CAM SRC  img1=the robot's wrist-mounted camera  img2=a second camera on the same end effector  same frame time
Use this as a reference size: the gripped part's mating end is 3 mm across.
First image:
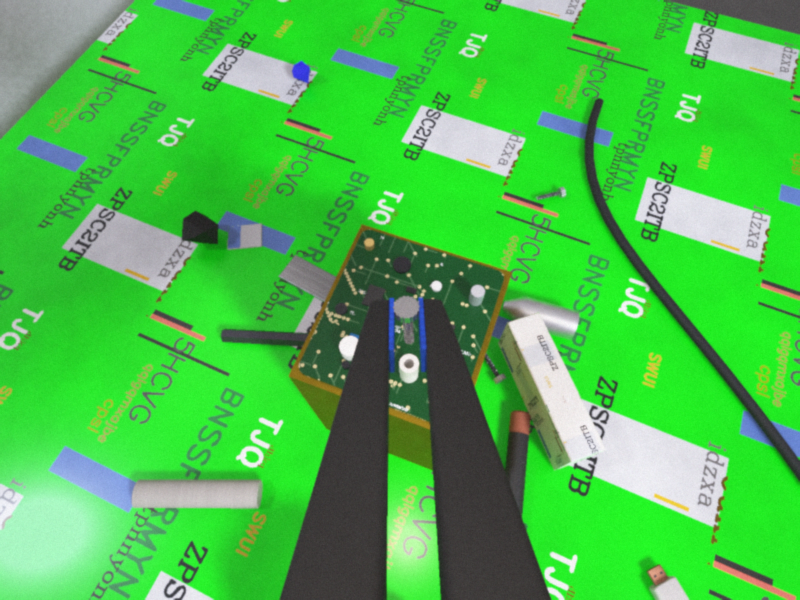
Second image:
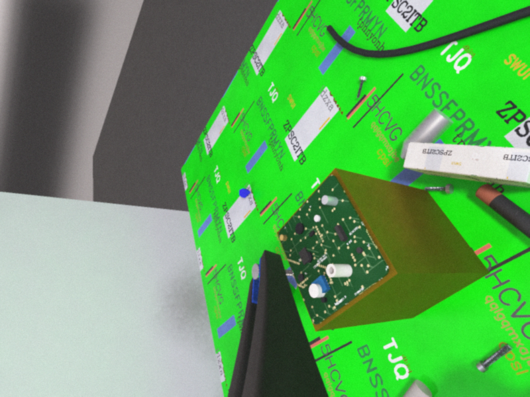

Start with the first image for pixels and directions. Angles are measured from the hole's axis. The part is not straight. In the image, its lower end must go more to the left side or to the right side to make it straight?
left
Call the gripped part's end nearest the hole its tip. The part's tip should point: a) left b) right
a
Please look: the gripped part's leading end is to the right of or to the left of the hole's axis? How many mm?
0.0 mm
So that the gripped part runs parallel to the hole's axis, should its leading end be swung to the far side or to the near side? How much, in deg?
Far side, 7°
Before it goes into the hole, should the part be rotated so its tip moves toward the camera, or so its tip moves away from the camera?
It should be rotated so its tip moves away from the camera.
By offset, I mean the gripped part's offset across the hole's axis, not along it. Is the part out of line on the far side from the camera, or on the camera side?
On the camera side, 1.9 mm.
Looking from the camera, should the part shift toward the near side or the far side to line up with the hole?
Far side
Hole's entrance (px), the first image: [409, 363]
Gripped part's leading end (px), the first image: [409, 340]
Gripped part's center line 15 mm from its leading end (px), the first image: [407, 315]
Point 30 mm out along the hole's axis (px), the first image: [409, 332]
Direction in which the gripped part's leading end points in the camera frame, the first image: [0.06, 0.52, 0.85]
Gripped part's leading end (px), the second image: [291, 273]
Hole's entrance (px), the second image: [330, 270]
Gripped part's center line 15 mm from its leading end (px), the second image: [264, 271]
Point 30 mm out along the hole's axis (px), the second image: [287, 270]
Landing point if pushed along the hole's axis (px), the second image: [333, 272]
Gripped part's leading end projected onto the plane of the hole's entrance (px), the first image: [409, 368]
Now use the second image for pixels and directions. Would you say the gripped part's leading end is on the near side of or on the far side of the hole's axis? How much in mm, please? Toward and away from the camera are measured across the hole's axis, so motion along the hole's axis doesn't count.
Near side, 1.5 mm
